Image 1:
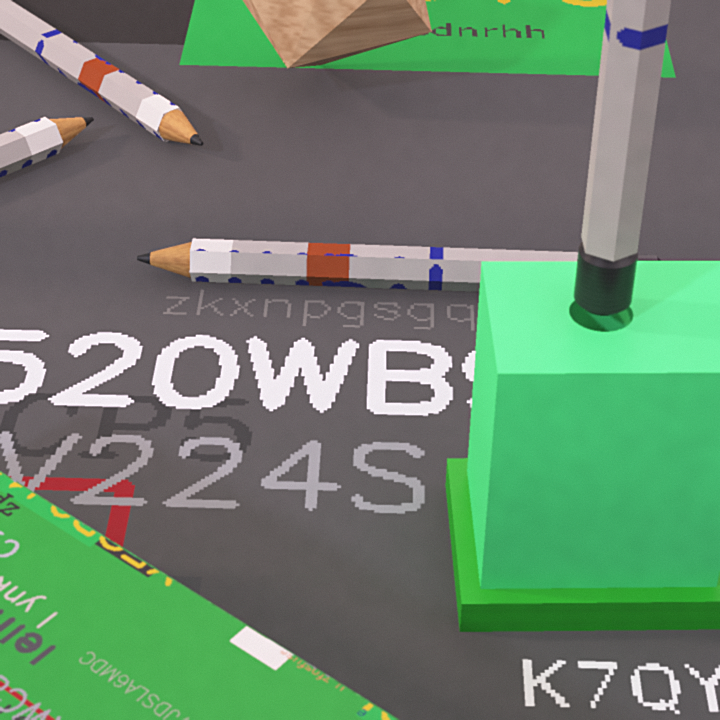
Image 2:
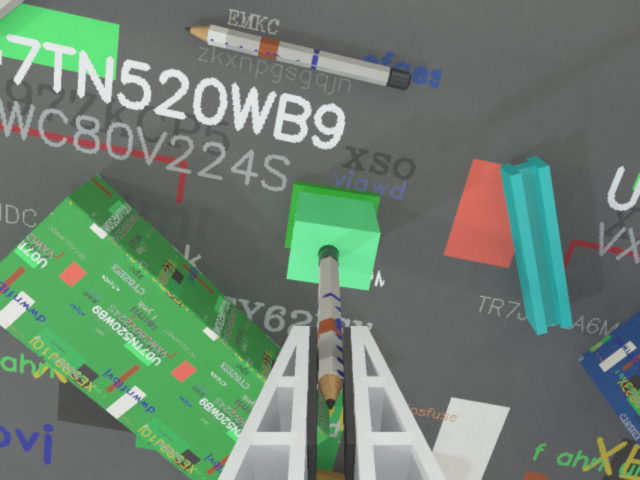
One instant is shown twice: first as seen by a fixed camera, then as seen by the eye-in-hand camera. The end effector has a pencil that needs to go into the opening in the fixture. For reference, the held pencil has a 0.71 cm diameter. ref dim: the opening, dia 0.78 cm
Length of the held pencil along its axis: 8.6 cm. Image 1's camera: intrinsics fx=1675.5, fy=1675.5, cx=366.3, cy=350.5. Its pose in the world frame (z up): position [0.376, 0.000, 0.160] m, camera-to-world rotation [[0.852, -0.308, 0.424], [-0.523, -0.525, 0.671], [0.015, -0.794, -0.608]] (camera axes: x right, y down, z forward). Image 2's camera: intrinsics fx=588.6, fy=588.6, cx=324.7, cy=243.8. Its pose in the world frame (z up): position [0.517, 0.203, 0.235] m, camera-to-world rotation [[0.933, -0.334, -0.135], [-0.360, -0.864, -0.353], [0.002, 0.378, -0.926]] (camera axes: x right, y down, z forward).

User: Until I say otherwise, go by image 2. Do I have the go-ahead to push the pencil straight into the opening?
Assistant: Yes. It's lined up and straight, so guide it straight in.
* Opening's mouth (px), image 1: (601, 312)
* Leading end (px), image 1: (601, 303)
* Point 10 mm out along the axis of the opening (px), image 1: (609, 244)
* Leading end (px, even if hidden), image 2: (328, 255)
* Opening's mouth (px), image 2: (328, 254)
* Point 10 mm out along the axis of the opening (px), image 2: (328, 266)
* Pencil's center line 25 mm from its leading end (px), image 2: (328, 286)
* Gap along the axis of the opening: 1 mm
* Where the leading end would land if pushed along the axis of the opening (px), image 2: (328, 254)
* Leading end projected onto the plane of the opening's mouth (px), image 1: (600, 312)
